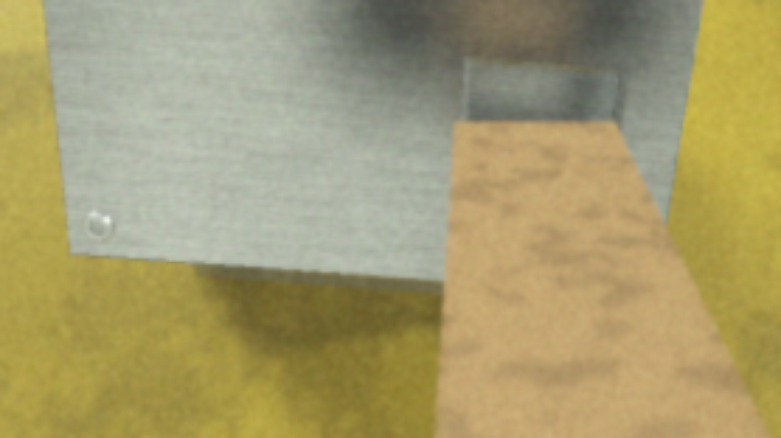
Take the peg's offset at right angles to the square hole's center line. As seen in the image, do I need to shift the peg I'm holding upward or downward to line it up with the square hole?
downward

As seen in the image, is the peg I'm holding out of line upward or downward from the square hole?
upward

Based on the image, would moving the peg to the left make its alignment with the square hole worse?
Yes

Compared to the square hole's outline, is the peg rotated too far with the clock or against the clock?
against
